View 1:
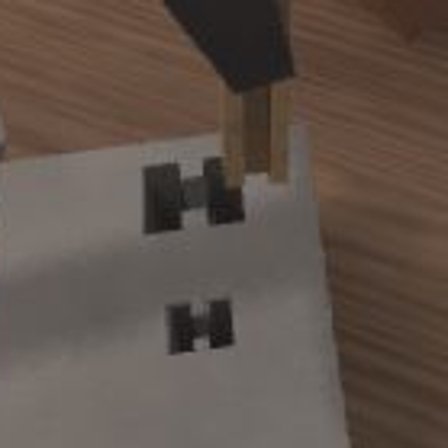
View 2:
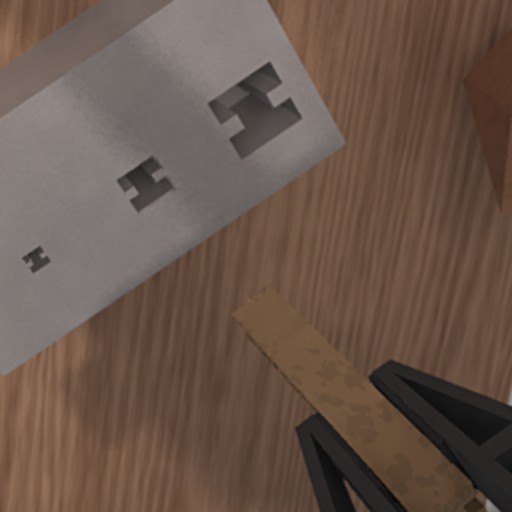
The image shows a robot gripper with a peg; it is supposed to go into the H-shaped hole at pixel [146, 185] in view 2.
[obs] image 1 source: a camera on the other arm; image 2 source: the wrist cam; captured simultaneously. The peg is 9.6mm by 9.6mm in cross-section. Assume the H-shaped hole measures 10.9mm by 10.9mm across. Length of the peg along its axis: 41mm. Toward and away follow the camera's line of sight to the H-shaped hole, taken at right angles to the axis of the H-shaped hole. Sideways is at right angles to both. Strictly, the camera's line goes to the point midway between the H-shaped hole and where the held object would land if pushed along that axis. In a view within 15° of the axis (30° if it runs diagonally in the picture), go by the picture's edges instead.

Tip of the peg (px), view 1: [254, 167]
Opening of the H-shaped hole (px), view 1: [200, 324]
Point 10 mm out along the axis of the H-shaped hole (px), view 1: [190, 286]
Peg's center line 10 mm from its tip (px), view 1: [253, 116]
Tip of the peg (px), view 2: [258, 311]
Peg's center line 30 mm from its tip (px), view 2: [388, 448]
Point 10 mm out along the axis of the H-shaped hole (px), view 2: [165, 206]
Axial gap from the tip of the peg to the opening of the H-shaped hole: 33.1 mm
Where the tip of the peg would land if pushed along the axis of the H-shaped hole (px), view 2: [178, 222]
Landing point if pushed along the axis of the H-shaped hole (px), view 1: [280, 305]
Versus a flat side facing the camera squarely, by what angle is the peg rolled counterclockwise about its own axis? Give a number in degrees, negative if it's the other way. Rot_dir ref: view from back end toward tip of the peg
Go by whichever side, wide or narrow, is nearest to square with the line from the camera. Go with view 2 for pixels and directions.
-7
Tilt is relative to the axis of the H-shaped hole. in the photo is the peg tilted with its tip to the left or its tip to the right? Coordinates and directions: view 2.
left
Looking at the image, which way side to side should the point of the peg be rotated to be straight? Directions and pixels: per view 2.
Right
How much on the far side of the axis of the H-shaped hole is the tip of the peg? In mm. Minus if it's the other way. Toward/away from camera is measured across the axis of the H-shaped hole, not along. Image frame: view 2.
14.1
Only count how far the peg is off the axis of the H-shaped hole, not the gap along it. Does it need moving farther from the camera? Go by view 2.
No.
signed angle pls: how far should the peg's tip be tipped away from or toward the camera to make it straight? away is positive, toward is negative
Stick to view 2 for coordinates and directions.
+8°
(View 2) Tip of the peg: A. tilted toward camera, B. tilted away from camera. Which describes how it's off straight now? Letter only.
A
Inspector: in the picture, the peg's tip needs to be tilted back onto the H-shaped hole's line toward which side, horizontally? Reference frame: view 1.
Right
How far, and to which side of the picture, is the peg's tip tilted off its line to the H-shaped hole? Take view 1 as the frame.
8° to the left
